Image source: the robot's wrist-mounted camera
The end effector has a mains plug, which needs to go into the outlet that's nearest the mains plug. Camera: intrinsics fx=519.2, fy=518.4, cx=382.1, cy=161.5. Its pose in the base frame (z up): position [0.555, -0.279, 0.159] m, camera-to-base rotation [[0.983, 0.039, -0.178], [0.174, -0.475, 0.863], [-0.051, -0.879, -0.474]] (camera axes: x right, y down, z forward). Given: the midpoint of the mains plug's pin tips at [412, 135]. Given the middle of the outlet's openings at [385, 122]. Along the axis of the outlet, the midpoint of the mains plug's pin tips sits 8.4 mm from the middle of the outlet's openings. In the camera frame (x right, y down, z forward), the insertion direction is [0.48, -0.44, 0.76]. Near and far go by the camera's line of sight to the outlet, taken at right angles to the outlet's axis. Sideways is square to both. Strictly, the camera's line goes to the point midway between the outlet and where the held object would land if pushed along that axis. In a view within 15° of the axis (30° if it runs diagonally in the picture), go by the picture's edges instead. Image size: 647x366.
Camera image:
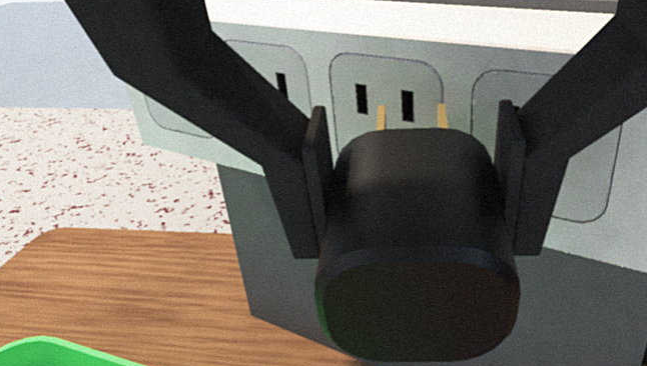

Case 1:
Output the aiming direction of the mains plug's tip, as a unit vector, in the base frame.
[-0.13, 0.98, 0.15]
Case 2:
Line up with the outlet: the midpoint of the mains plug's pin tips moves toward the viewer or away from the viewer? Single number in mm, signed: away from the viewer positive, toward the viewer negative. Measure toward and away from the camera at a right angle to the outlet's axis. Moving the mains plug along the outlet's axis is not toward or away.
9.7
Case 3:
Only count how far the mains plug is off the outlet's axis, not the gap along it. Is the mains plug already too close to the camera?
Yes
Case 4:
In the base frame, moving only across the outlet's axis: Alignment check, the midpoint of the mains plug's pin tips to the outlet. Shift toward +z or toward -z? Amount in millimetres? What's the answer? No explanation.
-z, 2.1 mm
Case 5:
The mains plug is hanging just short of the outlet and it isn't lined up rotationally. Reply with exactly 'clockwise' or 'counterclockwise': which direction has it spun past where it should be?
clockwise
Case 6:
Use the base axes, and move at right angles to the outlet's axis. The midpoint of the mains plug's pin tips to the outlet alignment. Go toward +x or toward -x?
-x
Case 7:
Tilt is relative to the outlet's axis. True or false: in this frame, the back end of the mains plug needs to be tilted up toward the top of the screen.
True
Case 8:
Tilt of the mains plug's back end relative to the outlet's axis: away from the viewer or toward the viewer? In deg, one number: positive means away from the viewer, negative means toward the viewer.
-13.3
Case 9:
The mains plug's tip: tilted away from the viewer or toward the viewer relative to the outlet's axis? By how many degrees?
away, 13.3°
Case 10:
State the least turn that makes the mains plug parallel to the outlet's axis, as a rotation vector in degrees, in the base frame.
[-8, 3, -26]
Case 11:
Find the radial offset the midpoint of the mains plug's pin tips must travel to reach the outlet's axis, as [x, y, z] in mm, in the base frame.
[-10.9, 3.6, -2.1]
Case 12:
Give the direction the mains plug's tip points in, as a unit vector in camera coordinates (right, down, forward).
[0.03, -0.60, 0.80]
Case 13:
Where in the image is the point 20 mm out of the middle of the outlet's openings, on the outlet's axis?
[342, 156]
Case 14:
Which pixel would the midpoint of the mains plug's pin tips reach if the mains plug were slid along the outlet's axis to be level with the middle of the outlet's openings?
[427, 121]
